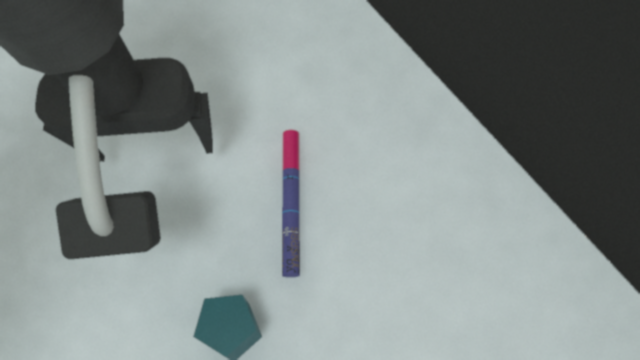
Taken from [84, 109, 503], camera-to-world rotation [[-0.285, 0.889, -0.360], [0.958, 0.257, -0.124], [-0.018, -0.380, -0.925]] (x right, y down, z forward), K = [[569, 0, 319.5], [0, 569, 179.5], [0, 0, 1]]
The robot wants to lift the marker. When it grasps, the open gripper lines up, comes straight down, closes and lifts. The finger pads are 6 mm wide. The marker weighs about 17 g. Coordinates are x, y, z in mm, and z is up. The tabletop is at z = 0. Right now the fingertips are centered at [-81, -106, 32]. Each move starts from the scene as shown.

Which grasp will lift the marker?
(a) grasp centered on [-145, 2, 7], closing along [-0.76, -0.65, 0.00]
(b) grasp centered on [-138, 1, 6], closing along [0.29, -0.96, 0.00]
(b)

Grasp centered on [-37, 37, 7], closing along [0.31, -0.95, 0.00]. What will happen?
It's held firmly, and lifts cleanly.

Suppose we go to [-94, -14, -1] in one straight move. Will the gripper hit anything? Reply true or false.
true

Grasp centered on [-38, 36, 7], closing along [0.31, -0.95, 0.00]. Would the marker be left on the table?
No

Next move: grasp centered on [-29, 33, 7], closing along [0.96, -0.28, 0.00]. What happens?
A finger hits the pentagonal block on the way in.

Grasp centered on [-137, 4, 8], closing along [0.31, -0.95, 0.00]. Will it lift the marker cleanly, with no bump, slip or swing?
Yes

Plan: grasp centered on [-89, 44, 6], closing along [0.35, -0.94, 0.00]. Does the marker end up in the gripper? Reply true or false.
true

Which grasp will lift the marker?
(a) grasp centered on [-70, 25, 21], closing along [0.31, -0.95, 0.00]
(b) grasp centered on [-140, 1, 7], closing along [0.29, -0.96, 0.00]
(b)
